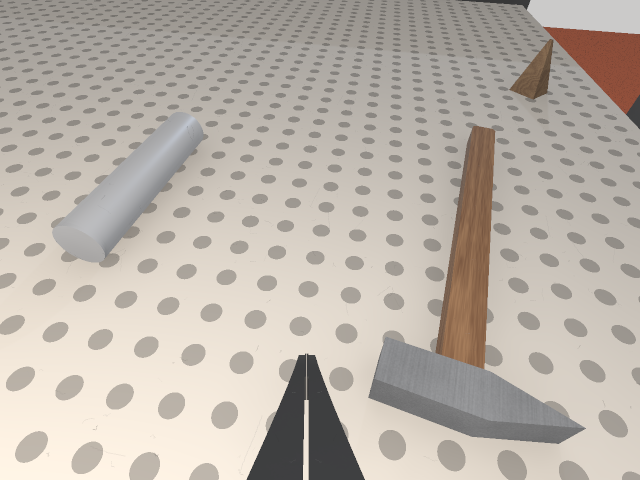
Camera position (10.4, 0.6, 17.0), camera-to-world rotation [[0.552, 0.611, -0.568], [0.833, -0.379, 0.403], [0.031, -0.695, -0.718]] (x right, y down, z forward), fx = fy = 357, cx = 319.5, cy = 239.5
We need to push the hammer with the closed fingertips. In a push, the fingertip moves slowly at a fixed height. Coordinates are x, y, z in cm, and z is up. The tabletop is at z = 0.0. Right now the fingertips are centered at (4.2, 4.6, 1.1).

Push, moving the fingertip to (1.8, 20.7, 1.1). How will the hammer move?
It slides, and turns clockwise by about 10° (seen from above).

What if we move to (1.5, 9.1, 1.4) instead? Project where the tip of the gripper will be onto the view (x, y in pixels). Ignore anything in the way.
(351, 280)

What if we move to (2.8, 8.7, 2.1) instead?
(360, 291)
